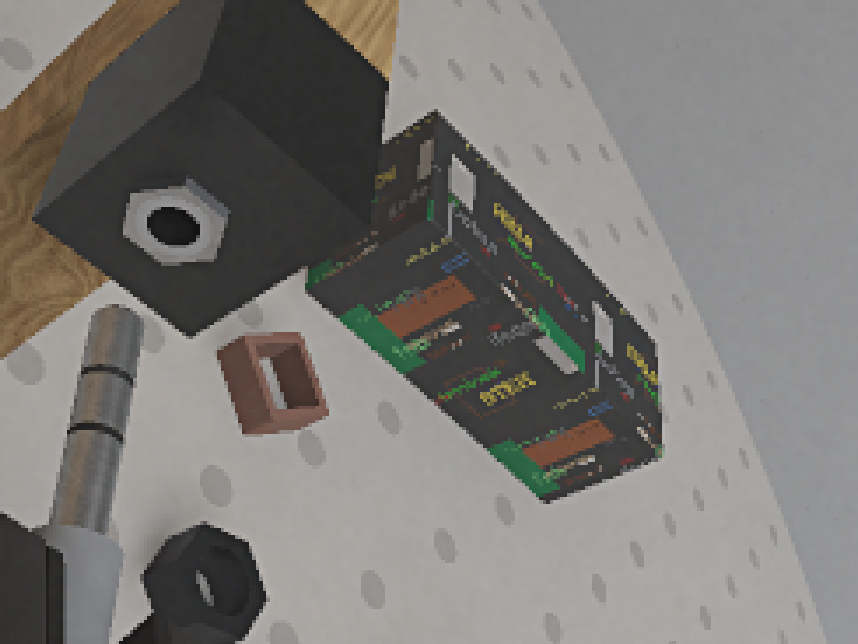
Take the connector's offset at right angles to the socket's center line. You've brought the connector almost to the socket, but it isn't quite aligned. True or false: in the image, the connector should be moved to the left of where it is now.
False

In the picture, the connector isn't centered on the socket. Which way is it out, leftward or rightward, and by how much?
Leftward, 2.9 mm

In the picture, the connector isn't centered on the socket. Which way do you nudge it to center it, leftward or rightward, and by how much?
Rightward, 2.9 mm

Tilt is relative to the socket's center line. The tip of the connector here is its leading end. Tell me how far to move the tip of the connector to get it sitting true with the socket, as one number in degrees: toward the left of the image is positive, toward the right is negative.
-6°

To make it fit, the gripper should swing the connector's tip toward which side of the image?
Right

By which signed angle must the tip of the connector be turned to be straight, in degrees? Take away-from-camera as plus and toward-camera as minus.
+7°

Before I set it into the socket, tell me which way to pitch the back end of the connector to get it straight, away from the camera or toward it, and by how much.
Toward the camera by 7°

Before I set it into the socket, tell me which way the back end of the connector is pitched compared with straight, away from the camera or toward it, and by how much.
Away from the camera by 7°

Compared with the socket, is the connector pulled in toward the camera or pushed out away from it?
Pulled in

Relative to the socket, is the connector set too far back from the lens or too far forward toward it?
Too far forward toward the lens, 1.4 mm.

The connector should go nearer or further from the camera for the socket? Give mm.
Further, 1.4 mm.
